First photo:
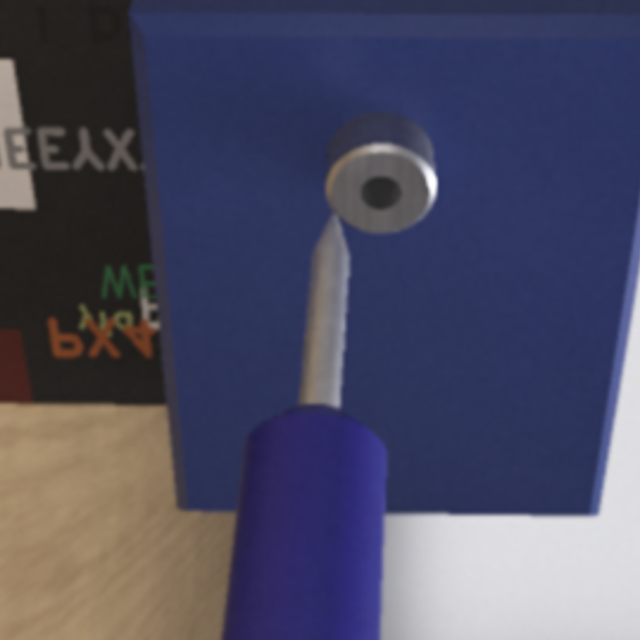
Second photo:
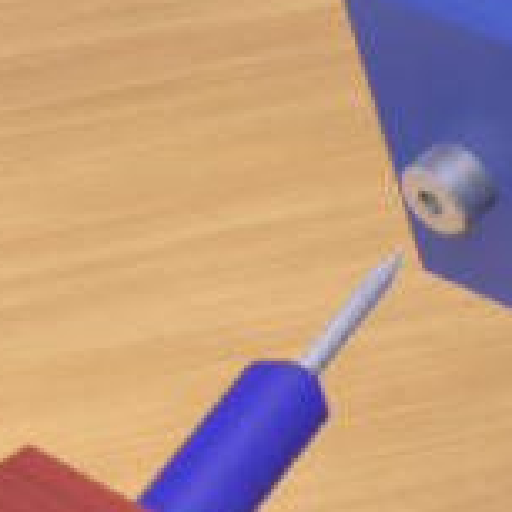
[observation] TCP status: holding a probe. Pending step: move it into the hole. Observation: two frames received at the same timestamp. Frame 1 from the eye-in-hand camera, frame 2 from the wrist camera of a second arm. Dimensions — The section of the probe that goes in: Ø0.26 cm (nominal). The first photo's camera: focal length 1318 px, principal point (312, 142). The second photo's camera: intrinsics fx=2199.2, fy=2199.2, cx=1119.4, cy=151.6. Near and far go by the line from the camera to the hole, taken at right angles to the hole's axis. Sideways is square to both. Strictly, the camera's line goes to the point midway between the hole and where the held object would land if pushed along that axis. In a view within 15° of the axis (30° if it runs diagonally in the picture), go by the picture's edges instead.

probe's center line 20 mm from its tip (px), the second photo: (282, 399)
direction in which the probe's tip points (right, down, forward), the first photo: [0.07, -0.71, 0.70]
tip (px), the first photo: (333, 214)
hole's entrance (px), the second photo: (430, 203)
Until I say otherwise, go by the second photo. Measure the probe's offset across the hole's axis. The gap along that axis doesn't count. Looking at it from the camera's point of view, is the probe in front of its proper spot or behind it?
behind
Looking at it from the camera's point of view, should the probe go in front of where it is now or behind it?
front
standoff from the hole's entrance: 4.0 mm
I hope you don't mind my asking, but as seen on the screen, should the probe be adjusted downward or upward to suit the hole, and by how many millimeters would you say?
Upward, 1.7 mm
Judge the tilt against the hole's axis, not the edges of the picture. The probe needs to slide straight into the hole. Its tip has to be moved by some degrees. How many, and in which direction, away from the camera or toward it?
6 degrees, toward the camera.
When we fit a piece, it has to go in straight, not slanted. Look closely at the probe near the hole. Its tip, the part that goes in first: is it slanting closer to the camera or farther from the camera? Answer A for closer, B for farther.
B
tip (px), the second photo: (401, 250)
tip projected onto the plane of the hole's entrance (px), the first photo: (334, 181)
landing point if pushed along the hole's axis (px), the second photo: (430, 226)
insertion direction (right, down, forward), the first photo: [0.03, -0.56, 0.83]
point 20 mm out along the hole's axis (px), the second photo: (276, 329)
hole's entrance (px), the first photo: (380, 193)
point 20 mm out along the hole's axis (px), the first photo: (386, 384)
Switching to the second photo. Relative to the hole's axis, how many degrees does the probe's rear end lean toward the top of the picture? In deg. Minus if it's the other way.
-10
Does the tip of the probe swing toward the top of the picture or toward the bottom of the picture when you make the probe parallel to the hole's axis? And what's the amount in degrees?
10° down
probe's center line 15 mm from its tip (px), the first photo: (320, 392)
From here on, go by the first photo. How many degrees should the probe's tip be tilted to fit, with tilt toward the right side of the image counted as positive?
-3°
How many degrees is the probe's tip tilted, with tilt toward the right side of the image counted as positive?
3°
